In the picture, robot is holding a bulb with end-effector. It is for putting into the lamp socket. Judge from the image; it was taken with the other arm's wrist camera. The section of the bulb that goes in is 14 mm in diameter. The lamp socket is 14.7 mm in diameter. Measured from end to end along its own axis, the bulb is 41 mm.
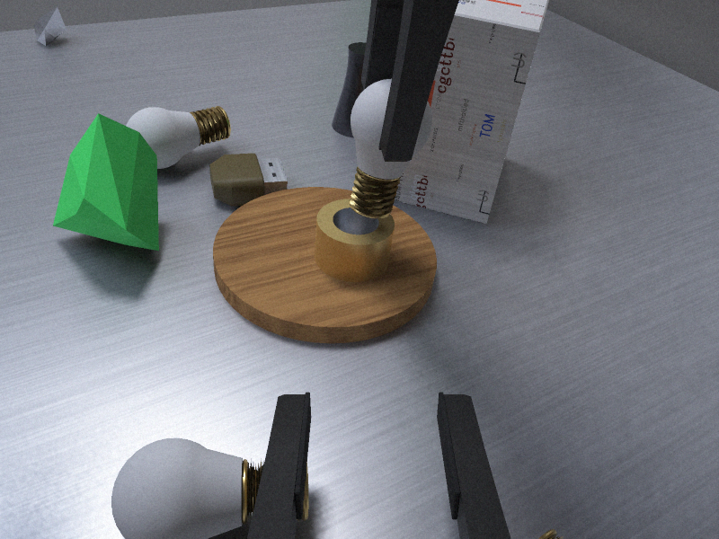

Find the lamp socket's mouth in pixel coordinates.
(355, 220)
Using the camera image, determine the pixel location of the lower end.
(370, 208)
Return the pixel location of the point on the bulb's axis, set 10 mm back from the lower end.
(377, 180)
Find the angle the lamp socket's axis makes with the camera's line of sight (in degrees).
54.5
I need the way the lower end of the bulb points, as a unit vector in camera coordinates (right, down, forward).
[-0.20, 0.81, 0.55]
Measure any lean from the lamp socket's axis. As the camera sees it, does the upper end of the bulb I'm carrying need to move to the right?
No
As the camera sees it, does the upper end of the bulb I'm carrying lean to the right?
Yes
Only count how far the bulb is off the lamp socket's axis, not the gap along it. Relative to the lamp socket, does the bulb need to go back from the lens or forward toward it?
Forward toward the lens, 1.2 mm.
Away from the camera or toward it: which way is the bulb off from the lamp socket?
away
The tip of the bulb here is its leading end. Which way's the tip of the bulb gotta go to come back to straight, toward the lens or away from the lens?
Away
